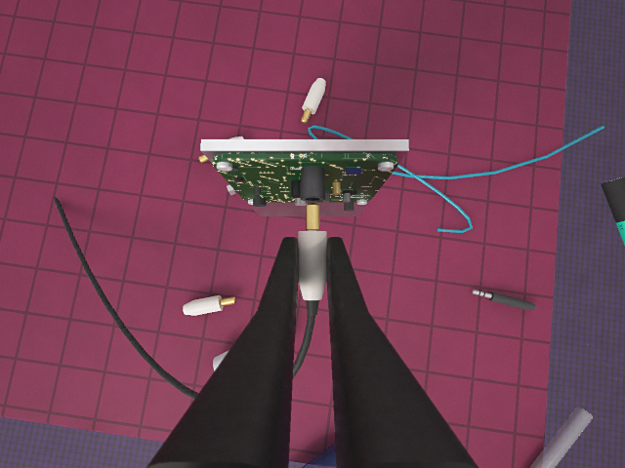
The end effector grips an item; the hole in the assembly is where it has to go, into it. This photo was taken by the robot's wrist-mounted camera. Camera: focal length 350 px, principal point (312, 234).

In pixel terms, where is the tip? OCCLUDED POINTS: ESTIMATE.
(312, 203)
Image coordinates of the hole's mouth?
(312, 199)
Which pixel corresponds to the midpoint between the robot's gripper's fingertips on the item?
(312, 254)
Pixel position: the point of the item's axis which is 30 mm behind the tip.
(312, 280)
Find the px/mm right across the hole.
2.5
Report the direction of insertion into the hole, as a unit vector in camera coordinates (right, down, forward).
[0.00, -0.99, 0.12]
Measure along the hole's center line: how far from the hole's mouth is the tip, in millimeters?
1.8 mm
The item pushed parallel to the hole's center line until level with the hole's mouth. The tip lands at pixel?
(312, 199)
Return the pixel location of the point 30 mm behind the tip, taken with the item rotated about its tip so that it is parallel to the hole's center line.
(312, 280)
